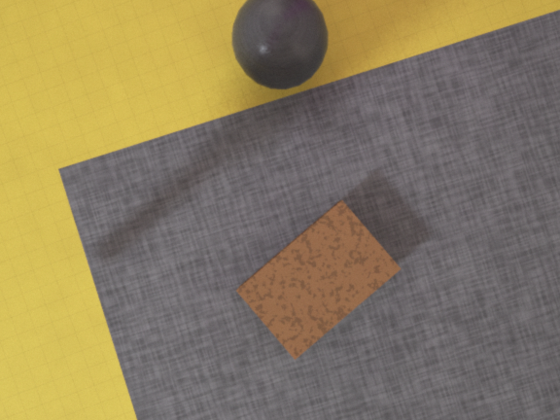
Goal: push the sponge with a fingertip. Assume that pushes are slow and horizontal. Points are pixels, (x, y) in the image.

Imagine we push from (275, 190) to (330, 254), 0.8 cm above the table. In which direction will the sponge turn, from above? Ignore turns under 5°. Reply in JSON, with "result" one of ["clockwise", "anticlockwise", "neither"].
{"result": "clockwise"}
